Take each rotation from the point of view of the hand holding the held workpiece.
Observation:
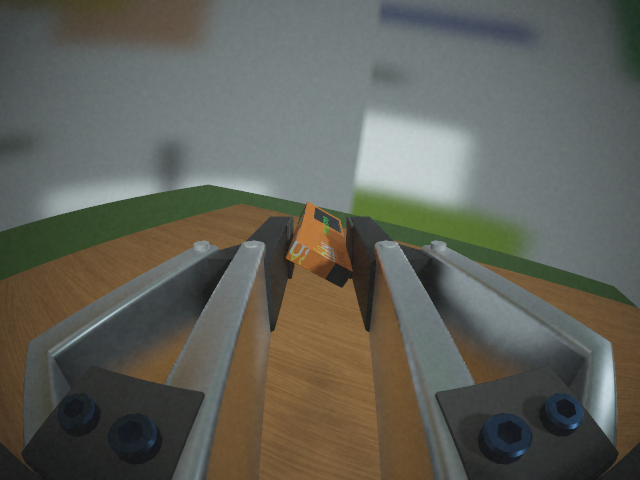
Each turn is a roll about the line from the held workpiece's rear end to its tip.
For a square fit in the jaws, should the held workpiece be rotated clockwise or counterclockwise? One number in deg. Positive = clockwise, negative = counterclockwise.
-30
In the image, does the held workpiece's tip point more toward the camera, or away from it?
away
